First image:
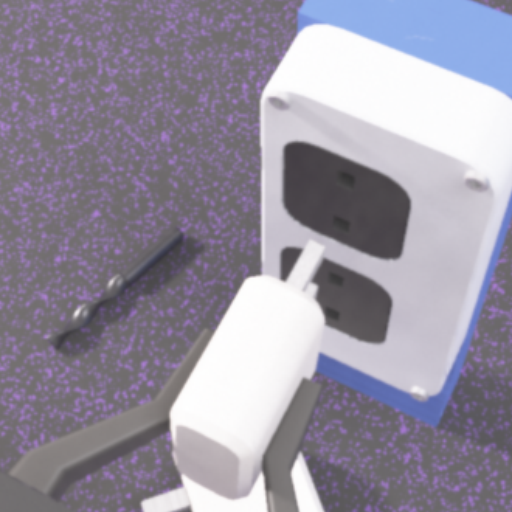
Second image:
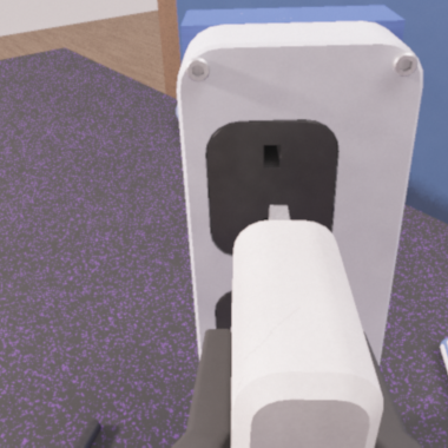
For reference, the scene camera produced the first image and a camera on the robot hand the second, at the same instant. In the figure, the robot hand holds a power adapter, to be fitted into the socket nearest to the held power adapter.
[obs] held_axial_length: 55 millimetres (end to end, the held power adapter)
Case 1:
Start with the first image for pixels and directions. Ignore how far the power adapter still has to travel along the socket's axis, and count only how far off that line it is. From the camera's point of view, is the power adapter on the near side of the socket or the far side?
The far side.

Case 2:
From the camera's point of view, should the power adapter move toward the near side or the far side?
Toward the near side.

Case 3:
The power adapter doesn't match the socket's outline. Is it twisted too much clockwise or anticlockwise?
clockwise
